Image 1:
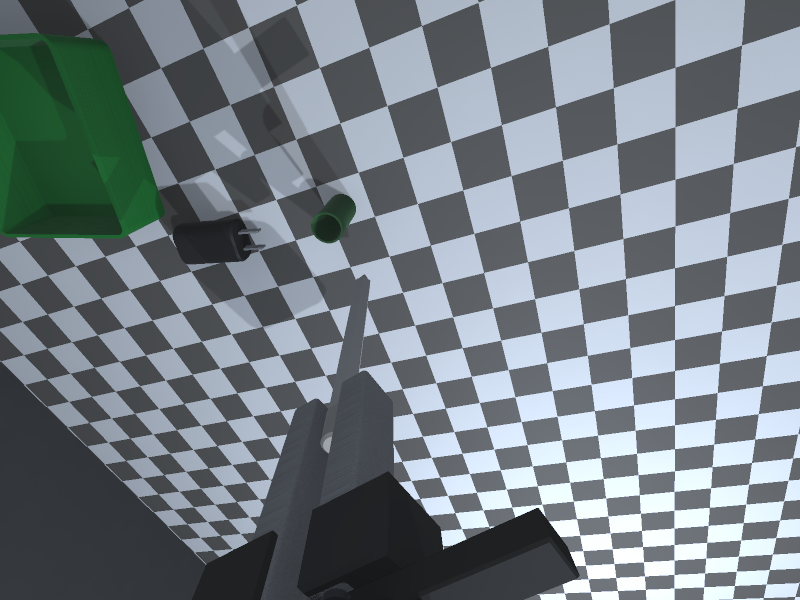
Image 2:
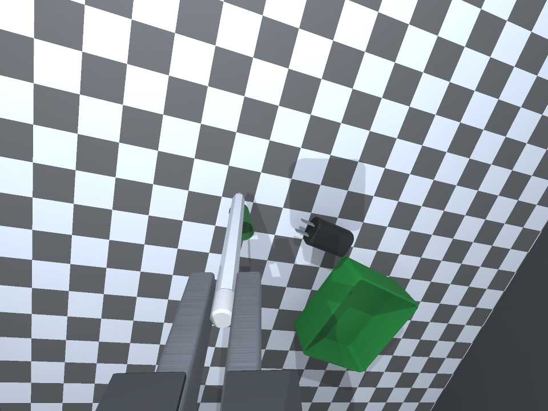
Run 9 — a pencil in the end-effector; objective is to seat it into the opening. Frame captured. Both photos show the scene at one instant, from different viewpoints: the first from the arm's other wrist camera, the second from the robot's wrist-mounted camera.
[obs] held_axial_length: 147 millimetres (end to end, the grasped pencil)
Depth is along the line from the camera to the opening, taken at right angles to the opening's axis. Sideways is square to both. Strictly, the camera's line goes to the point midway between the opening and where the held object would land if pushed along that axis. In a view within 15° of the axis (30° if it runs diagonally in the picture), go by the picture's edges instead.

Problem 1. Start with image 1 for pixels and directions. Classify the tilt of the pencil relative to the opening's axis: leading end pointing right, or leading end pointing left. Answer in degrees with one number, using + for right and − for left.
-3
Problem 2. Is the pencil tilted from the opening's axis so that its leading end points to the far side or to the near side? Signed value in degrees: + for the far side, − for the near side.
8
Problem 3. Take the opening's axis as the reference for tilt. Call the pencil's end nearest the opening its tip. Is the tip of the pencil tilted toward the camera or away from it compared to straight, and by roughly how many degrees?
Away from the camera, 8°
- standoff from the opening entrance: 3 mm
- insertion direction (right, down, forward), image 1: [0.10, -0.50, 0.86]
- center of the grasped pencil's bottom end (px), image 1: (364, 275)
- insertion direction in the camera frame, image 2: [-0.19, -0.38, 0.91]
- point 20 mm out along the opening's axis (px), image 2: (246, 241)
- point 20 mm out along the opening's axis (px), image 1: (318, 239)
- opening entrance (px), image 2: (243, 230)
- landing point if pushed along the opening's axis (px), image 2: (239, 191)
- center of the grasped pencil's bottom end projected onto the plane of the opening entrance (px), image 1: (365, 272)
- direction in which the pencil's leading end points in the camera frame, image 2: [-0.04, -0.39, 0.92]
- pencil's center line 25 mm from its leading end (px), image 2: (237, 204)
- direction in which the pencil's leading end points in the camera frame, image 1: [-0.02, -0.43, 0.90]
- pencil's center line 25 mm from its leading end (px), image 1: (361, 290)
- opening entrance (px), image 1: (326, 228)
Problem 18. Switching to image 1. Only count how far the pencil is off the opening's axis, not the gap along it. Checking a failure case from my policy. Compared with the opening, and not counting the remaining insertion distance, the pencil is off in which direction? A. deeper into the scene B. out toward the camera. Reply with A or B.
A
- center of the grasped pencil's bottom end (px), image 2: (239, 192)
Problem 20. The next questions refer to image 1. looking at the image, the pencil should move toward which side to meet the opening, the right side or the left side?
the left side
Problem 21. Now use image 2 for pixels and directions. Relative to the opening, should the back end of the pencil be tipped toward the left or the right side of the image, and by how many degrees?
Toward the right side, 8 degrees
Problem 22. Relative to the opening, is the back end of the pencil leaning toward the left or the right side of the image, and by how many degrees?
Toward the left side, 8 degrees
